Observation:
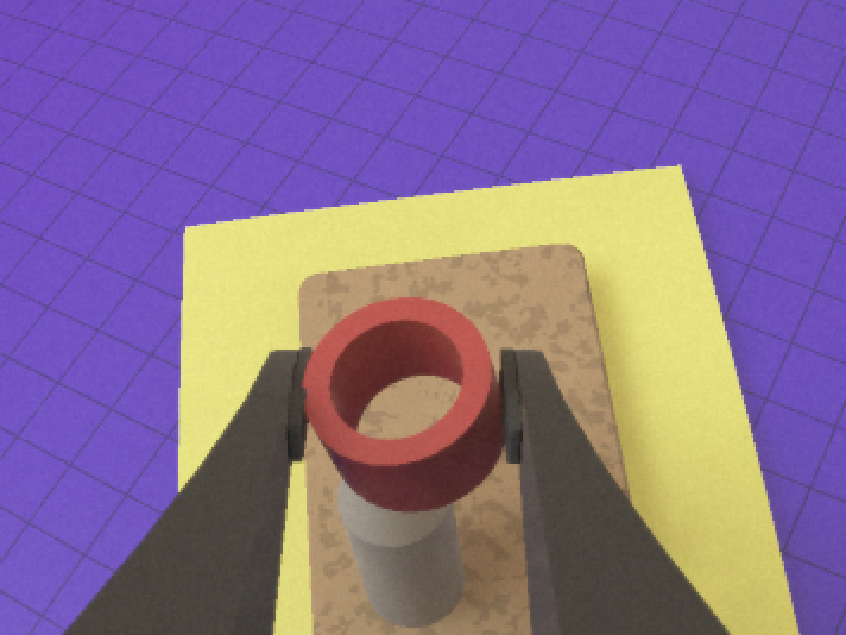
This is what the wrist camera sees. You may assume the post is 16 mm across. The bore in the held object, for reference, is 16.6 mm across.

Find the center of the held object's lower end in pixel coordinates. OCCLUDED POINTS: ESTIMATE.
[418, 431]

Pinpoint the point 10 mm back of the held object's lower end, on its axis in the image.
[402, 393]

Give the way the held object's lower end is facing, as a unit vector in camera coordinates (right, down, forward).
[0.20, 0.52, 0.83]

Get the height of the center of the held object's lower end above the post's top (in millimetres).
14 mm

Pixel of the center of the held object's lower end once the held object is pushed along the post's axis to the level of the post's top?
[428, 483]

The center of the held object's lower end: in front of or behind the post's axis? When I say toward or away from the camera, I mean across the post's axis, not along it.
Behind

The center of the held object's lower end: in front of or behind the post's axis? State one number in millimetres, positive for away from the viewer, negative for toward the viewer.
1

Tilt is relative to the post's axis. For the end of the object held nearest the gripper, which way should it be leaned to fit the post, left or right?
right

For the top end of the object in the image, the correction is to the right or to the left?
right
